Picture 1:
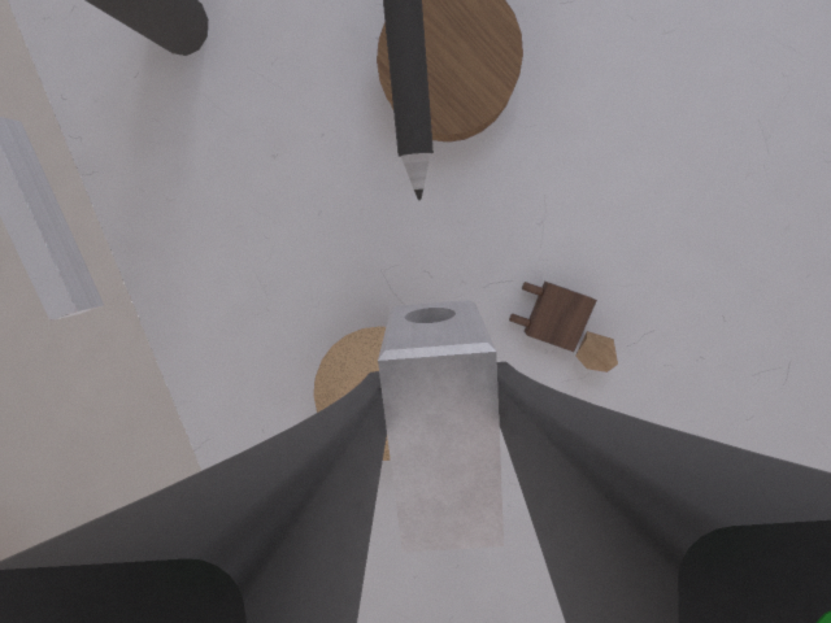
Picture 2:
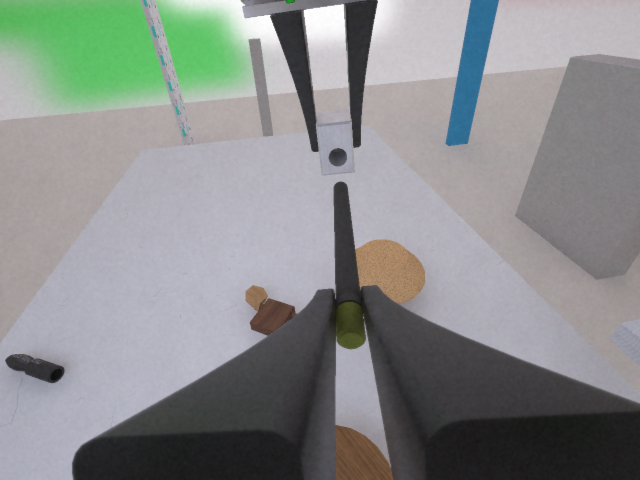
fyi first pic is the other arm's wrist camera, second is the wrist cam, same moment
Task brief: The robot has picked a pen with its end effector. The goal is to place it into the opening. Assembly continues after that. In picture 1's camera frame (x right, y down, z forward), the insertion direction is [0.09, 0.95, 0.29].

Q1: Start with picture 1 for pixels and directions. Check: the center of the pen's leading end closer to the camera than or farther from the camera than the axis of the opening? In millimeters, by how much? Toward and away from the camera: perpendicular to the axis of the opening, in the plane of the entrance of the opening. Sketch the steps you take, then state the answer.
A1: Picture 1: leading end at (419, 200), opening at (430, 315)
Picture 2: leading end at (340, 182), opening at (337, 157)
Let g be the gap along the axis, d the offset away from picture 1's camera, and s the offset to the right in picture 1
s ≈ -0.2 mm
In picture 1 it looks 29.1 mm out along the axis: 0.95 g + 0.3 d = 29.1
In picture 2 it looks 15.3 mm out along the axis: 0.28 g + 0.96 d + 0.03 s = 15.3
Solving: g = 28.2 mm, d = 7.7 mm
=> farther, 7.7 mm
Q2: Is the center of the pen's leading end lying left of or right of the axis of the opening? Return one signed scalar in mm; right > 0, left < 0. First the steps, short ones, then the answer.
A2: Leading end at (419, 200), opening at (430, 315)
Gap along the axis ≈ 28.1 mm
Pushed straight in, it lands at (428, 306)
Its miss has a component of 0.6 px left
Scale that way ≈ 3.81 px/mm
Offset = 0.6 / 3.81 = 0.2 mm
=> -0.2
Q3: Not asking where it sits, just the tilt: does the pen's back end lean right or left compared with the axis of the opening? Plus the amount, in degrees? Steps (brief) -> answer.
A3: Leading end at (419, 200)
30 mm back along its center line: (408, 67)
If it were straight, that would be at (408, 67)
The difference has a component of 0.1 px left
At about 4.31 px/mm, that's 0.1 / 4.31 = 0.0 mm
Its back end leans asin(0.0 / 30) = 0° that way
=> 0°
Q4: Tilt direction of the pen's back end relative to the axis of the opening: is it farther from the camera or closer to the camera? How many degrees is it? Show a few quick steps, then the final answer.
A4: Leading end at (419, 200)
30 mm back along its center line: (408, 67)
If it were straight, that would be at (408, 67)
The difference has a component of 0.0 px farther from the camera
At about 1.12 px/mm, that's 0.0 / 1.12 = 0.0 mm
Its back end leans asin(0.0 / 30) = 0° that way
=> 0°
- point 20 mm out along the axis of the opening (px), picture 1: (423, 235)
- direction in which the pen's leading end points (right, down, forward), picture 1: [0.09, 0.95, 0.29]
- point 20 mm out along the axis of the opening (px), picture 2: (338, 166)
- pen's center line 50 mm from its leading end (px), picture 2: (342, 217)
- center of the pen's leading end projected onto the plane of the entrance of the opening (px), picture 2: (339, 168)
